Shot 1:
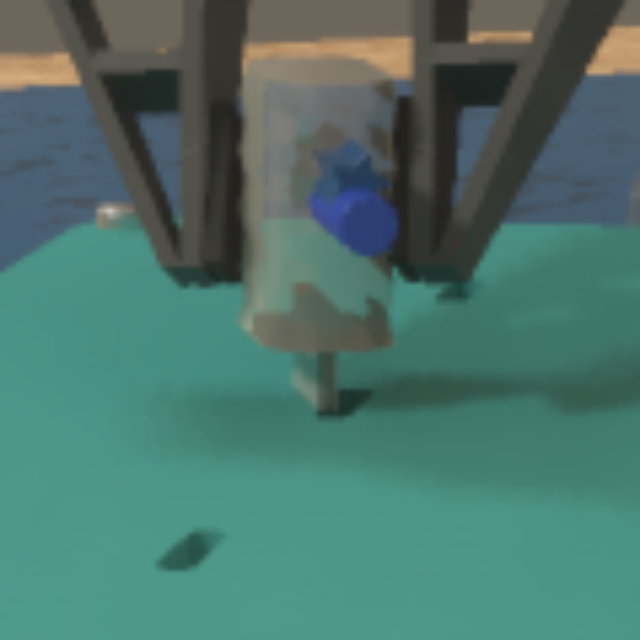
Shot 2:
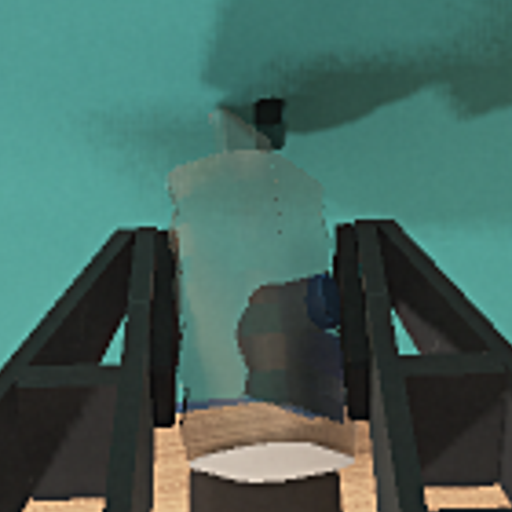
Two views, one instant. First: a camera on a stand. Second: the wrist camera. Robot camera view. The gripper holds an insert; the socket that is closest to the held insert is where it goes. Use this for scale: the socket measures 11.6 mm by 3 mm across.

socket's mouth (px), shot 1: (343, 403)
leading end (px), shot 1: (313, 396)
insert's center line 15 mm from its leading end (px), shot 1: (316, 215)
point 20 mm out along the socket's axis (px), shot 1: (340, 159)
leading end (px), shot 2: (241, 126)
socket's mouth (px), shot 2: (270, 125)
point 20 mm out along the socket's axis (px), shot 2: (288, 361)
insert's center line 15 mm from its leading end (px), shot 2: (258, 300)
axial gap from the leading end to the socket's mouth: 0 mm
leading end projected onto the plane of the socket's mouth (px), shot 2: (241, 123)
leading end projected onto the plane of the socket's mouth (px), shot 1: (314, 400)
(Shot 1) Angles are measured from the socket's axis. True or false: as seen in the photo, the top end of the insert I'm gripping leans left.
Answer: False
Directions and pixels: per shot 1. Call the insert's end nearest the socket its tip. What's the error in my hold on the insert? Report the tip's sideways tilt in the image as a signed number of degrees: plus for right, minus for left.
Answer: -2°
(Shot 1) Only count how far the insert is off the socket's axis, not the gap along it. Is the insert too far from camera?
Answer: Yes
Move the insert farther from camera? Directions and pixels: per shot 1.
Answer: No
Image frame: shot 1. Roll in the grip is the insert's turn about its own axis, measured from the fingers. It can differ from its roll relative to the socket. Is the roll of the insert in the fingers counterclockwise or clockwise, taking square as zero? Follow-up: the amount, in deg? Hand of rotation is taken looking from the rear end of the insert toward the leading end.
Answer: 26 degrees counterclockwise
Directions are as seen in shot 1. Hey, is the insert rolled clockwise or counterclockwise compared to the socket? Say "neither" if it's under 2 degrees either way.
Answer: counterclockwise
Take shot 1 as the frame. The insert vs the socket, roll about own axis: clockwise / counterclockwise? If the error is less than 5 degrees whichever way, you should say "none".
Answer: counterclockwise
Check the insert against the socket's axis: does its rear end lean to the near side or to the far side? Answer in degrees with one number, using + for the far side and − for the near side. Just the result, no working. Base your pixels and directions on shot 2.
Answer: 1
